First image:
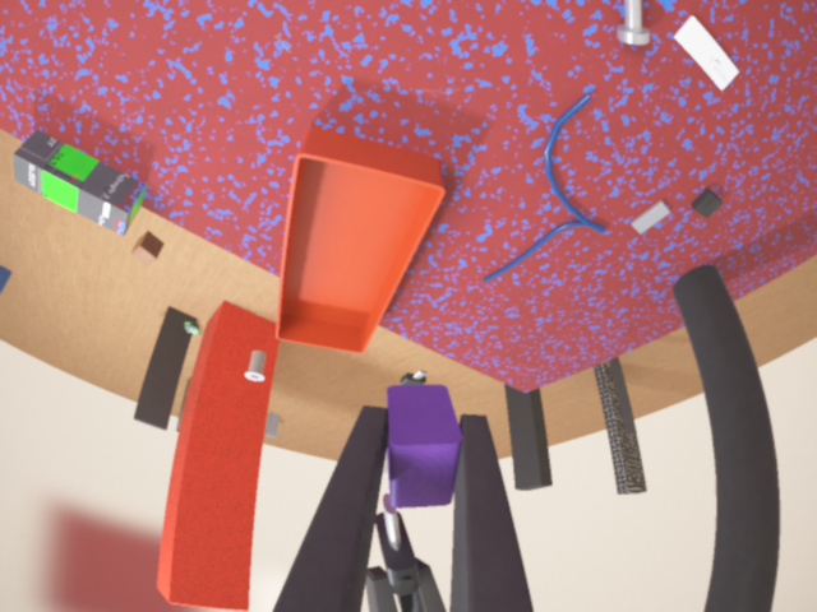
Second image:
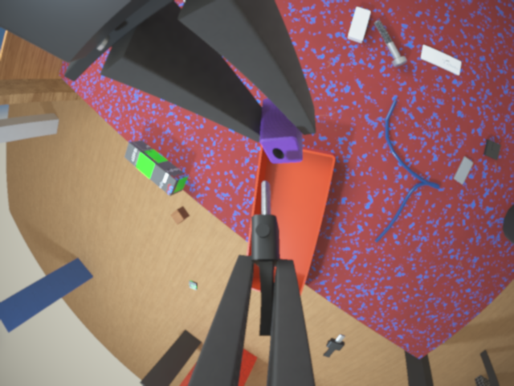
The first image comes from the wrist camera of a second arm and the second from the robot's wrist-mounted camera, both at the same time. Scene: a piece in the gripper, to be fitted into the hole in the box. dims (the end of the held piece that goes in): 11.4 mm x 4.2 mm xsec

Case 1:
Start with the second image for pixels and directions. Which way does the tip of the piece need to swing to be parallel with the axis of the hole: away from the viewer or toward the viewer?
Toward
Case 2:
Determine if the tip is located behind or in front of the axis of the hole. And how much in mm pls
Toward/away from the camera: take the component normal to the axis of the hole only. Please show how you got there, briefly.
The second image: tip at (266,185), hole at (278,153)
The first image: tip at (389,503), hole at (409,473)
Let g be the gap along the axis, d the offset away from the second image's camera, and s the offset to the right in the second image
s ≈ -5.5 mm
In the second image it looks 16.1 mm out along the axis: 0.89 g + 0.46 d + 0.01 s = 16.1
In the first image it looks 10.8 mm out along the axis: 0.68 g - 0.68 d - 0.27 s = 10.8
Solving: g = 16.6 mm, d = 2.9 mm
Answer: Behind, 2.9 mm
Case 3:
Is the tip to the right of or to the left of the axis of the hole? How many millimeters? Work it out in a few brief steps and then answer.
Tip at (266,185), hole at (278,153)
Gap along the axis ≈ 16.6 mm
Pushed straight in, it lands at (267,155)
Its miss has a component of 10.6 px to the left
Scale that way ≈ 1.92 px/mm
Offset = 10.6 / 1.92 = 5.5 mm
Answer: Left, 5.5 mm
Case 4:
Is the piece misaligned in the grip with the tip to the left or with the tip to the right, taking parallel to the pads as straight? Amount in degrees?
Left, 6°
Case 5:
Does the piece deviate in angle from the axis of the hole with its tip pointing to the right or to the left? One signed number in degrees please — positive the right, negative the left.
-4
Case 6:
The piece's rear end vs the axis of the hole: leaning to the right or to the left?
Right
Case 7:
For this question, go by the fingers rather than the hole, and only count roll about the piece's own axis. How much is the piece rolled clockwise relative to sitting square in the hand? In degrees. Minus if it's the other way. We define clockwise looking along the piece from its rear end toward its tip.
-7
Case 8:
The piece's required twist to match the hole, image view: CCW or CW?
CCW
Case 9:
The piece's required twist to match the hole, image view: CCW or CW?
CCW
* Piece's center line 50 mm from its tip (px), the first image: (400,578)
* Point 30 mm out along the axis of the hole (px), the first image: (406,528)
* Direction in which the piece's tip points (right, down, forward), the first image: [-0.06, -0.95, -0.30]
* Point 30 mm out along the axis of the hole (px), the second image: (276,210)
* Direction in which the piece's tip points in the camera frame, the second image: [0.00, -0.91, 0.41]
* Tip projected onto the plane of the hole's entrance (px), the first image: (389,471)
